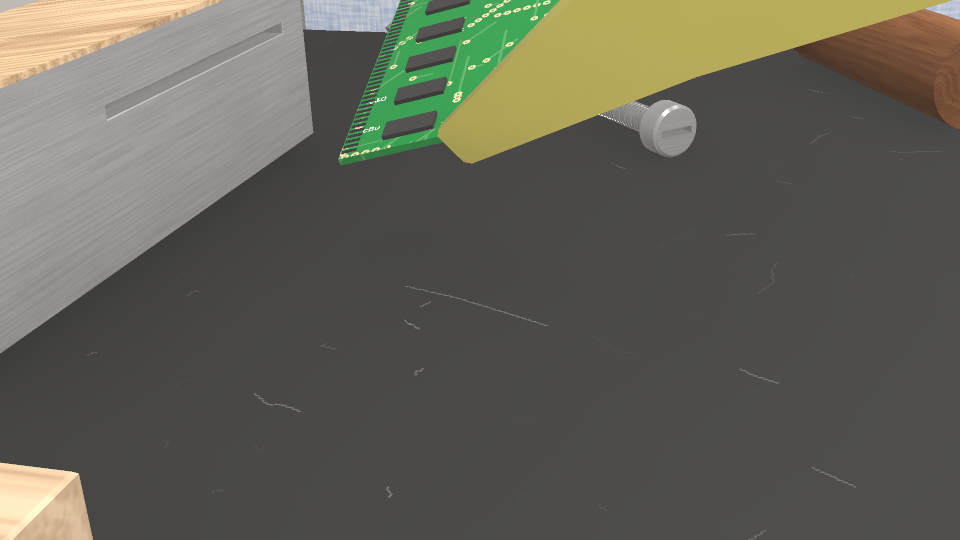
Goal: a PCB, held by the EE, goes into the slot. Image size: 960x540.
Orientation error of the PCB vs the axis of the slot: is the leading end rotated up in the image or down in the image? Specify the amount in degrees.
down, 15°
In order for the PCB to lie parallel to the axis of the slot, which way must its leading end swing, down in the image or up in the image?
up
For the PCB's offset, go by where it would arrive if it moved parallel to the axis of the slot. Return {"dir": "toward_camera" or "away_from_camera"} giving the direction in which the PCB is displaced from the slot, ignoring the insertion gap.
{"dir": "away_from_camera"}
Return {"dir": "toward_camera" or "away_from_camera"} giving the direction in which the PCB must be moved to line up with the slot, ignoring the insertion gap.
{"dir": "toward_camera"}
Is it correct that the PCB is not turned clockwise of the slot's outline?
Yes
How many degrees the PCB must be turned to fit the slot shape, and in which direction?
17° clockwise
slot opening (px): (206, 64)
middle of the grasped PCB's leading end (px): (377, 62)
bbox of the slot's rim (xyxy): [107, 23, 281, 118]
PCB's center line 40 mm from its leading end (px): (534, 22)
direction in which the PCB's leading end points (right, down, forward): [-0.93, 0.17, 0.31]
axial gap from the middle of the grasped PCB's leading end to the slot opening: 42.5 mm
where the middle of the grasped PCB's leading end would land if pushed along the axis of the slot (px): (220, 57)
